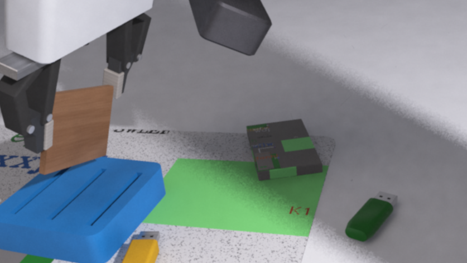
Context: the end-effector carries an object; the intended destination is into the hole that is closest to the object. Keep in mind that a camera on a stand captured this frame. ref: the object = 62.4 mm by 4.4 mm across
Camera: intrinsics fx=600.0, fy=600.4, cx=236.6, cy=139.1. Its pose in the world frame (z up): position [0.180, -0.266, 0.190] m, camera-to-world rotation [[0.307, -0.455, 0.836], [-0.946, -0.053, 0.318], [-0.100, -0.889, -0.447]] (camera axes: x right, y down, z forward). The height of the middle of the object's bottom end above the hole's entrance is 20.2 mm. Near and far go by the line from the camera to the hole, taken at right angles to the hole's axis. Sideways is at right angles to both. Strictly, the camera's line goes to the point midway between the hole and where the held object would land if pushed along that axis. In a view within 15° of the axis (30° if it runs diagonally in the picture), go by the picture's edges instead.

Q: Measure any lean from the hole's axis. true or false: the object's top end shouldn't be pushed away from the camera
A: true

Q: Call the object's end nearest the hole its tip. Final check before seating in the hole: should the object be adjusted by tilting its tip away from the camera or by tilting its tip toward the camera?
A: It should be adjusted by tilting its tip 7° away from the camera.

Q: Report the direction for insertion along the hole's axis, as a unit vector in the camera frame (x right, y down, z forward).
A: [0.10, 0.89, 0.45]

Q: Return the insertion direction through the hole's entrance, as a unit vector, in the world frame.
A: [0.00, 0.00, -1.00]

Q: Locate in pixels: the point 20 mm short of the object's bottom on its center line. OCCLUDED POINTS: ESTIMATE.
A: (77, 133)

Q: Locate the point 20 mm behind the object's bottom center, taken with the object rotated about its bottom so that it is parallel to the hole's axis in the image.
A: (67, 135)

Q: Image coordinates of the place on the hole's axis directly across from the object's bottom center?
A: (71, 165)

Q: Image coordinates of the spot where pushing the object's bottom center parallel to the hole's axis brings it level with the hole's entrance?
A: (81, 190)

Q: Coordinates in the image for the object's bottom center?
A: (74, 163)

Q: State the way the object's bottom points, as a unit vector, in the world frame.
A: [-0.28, 0.18, -0.94]

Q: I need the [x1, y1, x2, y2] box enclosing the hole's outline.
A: [45, 168, 107, 219]

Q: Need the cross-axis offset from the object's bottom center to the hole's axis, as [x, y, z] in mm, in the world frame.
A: [-2.5, 0.9, 0.0]

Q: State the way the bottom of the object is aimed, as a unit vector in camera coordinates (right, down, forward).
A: [-0.16, 0.96, 0.24]

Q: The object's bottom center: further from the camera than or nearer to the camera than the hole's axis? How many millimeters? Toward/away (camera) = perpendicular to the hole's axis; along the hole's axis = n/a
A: 1.4 mm further

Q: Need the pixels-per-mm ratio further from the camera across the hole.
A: 0.7

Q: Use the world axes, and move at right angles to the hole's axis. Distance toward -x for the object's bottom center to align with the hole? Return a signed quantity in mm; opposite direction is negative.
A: 2.5

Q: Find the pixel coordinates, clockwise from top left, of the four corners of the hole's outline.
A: (45, 218), (101, 168), (107, 169), (52, 219)

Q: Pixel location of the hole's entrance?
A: (78, 192)

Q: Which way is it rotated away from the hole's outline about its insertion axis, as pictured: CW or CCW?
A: CW

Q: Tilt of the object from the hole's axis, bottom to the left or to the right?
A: Left

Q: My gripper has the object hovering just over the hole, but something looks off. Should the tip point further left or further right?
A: Further right.
